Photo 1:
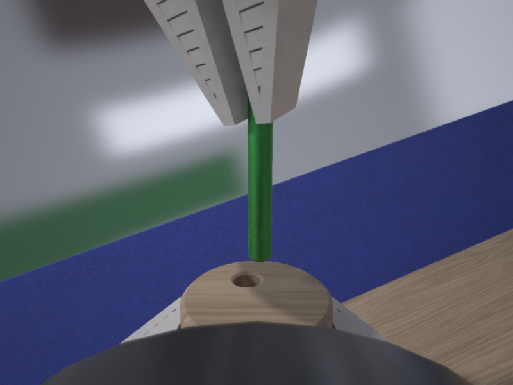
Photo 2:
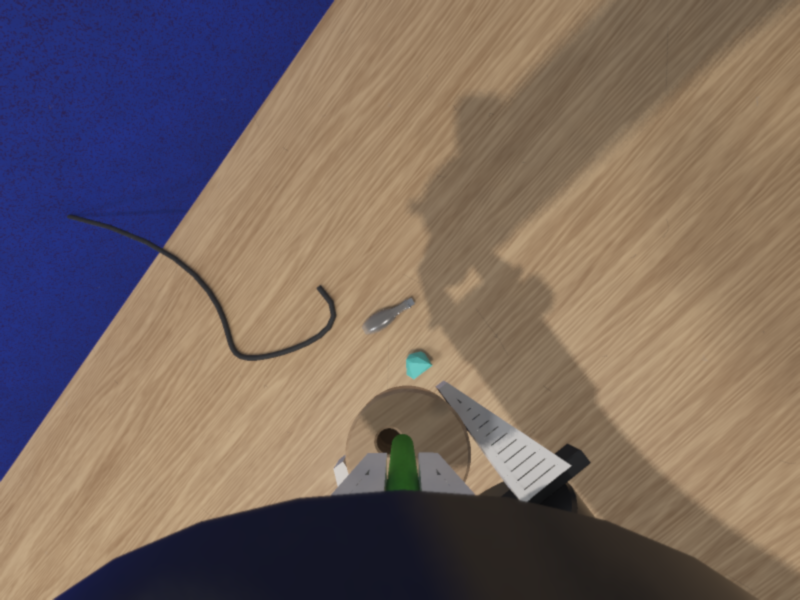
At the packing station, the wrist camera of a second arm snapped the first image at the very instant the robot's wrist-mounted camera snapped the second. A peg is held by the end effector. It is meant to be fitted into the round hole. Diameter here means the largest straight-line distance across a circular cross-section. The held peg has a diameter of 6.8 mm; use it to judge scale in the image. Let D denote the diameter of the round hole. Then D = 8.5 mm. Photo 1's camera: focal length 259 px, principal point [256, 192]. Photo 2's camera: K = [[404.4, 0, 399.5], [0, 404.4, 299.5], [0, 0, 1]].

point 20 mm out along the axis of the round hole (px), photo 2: [386, 454]
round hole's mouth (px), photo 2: [389, 441]
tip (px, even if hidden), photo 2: [402, 444]
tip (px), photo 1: [259, 258]
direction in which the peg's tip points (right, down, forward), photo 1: [0.00, 0.99, 0.17]
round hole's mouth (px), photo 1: [247, 278]
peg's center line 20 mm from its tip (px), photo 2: [402, 459]
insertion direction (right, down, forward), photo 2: [0.01, 0.16, 0.99]
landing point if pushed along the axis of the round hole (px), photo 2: [402, 440]
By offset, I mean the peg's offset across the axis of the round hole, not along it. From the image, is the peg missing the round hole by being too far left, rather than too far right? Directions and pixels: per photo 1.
No
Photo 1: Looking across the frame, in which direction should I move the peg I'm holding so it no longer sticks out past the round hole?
To the left.
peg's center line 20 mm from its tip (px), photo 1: [260, 191]
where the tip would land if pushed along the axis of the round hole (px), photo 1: [259, 282]
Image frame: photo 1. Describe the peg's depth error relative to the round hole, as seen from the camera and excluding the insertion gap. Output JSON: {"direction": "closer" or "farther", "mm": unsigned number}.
{"direction": "closer", "mm": 2.3}
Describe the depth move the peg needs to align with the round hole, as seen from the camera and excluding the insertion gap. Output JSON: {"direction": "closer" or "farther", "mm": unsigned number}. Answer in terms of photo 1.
{"direction": "farther", "mm": 2.3}
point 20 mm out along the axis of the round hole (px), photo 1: [246, 216]
